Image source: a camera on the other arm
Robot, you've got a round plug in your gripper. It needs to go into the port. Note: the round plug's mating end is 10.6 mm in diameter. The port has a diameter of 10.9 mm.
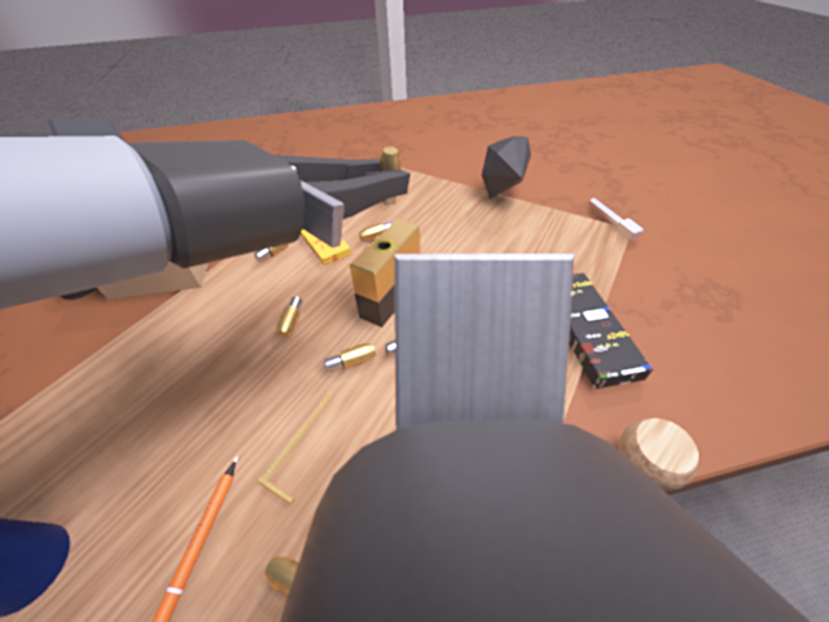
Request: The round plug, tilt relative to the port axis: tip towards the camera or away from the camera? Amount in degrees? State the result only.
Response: 2° away
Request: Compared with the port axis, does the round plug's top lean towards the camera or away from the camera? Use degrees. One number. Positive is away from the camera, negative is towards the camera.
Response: -2
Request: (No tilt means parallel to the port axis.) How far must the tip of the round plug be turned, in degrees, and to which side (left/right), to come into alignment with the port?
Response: 6 degrees, right
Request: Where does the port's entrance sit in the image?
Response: [384, 245]
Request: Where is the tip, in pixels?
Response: [389, 203]
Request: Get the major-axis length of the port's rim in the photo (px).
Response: 14
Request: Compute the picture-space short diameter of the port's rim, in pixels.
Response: 9
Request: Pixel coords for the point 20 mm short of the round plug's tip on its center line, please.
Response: [389, 177]
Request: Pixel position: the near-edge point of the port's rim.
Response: [384, 250]
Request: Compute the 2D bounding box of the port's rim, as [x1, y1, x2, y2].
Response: [377, 241, 391, 250]
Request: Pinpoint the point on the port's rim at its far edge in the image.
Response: [383, 241]
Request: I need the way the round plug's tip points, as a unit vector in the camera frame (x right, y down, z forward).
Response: [-0.08, 0.65, 0.75]
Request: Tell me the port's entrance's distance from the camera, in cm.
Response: 29.8 cm
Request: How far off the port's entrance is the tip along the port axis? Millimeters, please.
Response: 33.1 mm
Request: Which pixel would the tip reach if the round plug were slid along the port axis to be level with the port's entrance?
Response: [392, 240]
